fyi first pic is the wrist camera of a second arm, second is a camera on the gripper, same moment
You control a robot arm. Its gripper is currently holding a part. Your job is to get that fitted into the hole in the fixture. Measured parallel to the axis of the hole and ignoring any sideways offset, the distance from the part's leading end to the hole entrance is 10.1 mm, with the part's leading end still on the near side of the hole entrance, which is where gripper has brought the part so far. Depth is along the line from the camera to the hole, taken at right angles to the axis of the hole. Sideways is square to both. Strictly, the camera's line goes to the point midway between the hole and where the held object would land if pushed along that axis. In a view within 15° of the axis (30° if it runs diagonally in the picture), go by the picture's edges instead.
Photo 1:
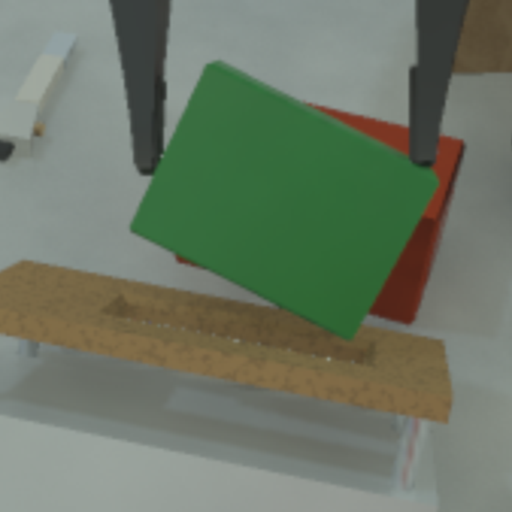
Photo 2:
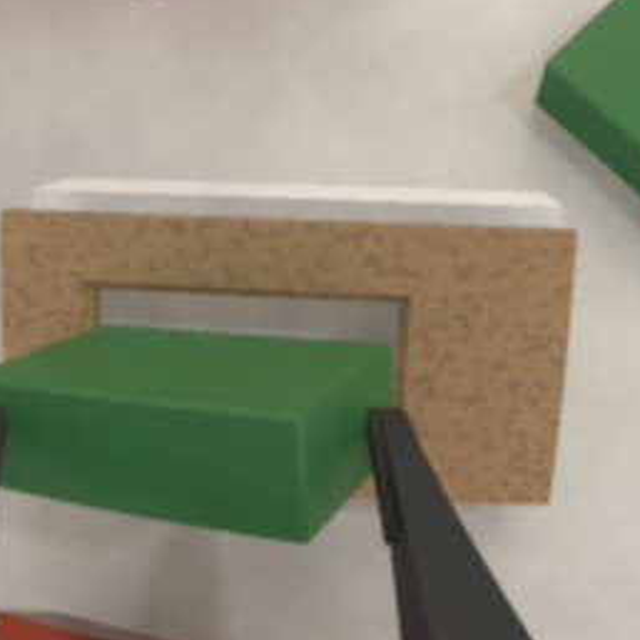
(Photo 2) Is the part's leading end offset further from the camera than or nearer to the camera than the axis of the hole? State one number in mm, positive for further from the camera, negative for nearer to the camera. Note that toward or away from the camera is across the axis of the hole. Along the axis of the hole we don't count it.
1.3
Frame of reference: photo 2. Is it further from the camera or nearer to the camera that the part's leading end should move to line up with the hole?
nearer
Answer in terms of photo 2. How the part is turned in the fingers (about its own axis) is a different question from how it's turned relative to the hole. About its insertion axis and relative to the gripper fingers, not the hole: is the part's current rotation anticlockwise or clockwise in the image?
anticlockwise
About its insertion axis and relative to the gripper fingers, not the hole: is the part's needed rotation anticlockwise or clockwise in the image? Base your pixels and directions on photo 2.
clockwise
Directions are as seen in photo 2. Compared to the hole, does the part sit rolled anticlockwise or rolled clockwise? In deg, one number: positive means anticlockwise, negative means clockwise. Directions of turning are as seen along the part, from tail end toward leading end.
4
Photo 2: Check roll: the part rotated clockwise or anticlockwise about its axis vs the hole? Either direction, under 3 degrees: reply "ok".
anticlockwise
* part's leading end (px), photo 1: (242, 278)
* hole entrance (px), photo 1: (240, 327)
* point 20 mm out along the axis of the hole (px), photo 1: (256, 236)
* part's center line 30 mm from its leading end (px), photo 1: (306, 152)
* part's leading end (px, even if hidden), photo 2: (242, 383)
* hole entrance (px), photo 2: (241, 353)
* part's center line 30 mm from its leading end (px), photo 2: (151, 439)
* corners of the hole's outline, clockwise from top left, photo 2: (91, 290), (400, 305), (393, 415), (92, 395)
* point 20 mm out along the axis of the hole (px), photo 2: (223, 388)
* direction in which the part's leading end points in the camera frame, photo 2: [0.47, -0.10, 0.88]
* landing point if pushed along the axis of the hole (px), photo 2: (250, 366)
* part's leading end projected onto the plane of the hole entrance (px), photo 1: (234, 323)
